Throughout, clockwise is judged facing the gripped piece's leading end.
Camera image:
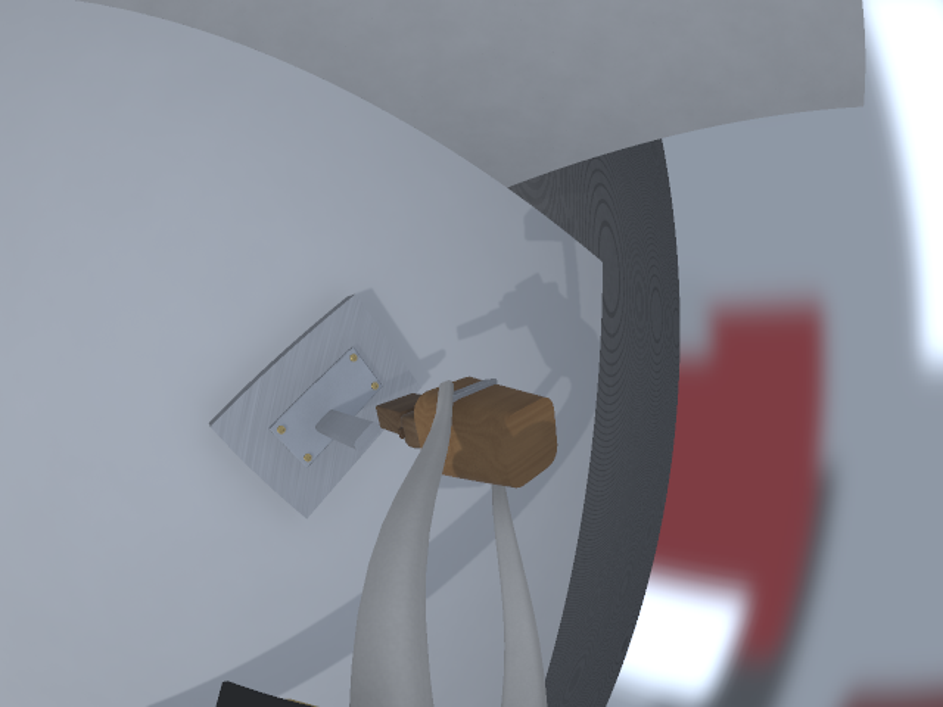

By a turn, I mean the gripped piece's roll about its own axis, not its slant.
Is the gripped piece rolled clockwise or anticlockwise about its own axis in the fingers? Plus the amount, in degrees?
Anticlockwise, 27°
